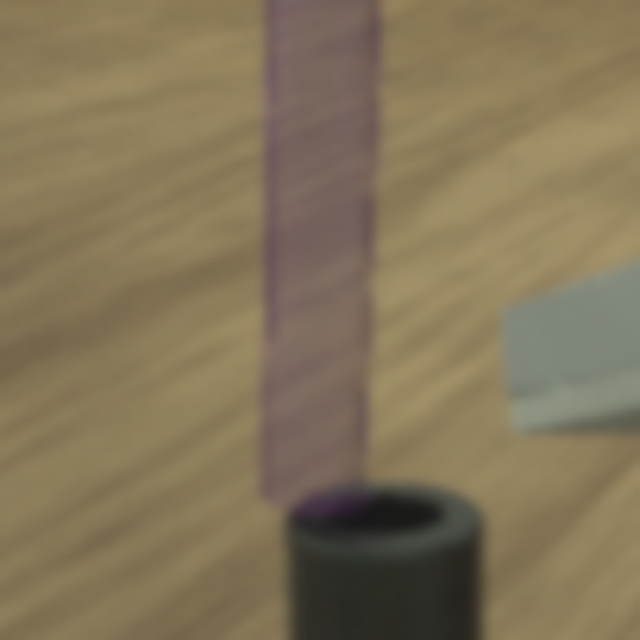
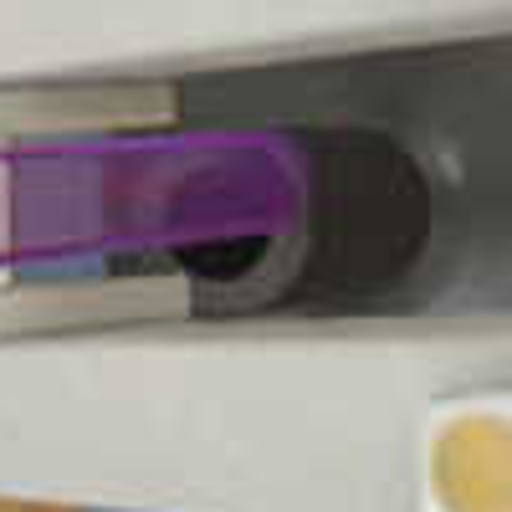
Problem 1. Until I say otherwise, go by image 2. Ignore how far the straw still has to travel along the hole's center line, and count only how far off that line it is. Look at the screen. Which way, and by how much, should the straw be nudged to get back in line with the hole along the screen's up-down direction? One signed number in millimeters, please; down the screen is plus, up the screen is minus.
+3 mm
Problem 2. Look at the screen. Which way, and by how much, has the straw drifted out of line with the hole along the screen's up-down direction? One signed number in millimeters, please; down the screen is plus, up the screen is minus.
-3 mm
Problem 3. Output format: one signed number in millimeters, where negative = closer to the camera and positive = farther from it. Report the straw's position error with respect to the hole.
-4
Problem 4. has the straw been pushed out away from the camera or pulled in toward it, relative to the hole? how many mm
pulled in toward the camera, 4 mm
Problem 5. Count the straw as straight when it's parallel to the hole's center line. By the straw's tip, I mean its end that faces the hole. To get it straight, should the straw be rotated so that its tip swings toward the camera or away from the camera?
Away from the camera
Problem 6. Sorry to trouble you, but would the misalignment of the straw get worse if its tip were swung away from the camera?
No
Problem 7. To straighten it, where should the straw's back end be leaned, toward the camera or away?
It should be leaned toward the camera.
